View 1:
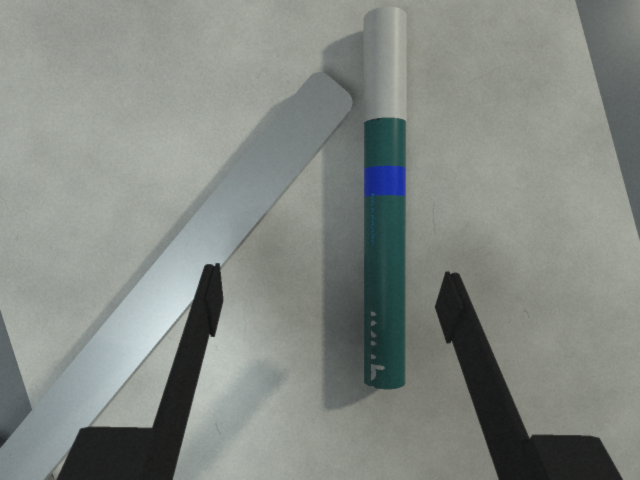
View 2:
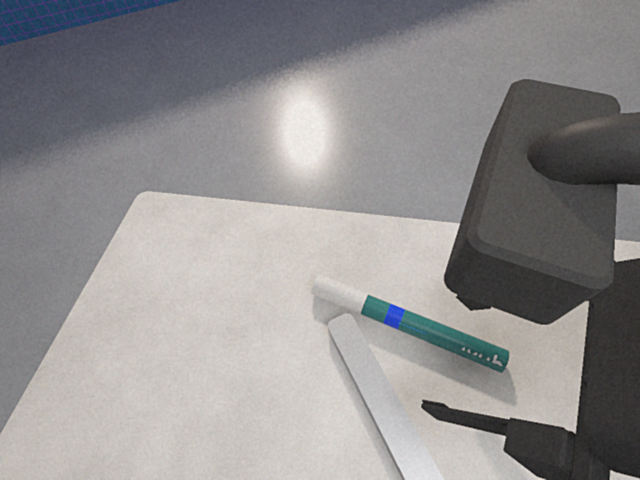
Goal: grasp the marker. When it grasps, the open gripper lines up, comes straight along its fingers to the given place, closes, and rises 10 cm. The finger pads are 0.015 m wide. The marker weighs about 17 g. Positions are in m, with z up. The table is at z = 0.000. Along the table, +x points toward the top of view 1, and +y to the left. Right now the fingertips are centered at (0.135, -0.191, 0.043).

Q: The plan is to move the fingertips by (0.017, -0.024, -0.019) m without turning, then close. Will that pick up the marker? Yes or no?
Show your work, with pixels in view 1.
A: Open fingertips: (302, 225) and (489, 233)
Their height above the table: 0.024 m
Way in: clear.
Between the pads: nothing. They close 0.005 m short of it.
Answer: No

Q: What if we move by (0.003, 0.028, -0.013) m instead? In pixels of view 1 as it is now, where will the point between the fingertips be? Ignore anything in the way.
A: (244, 270)

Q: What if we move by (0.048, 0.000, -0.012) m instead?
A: (328, 135)

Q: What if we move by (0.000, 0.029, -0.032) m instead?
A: (248, 275)
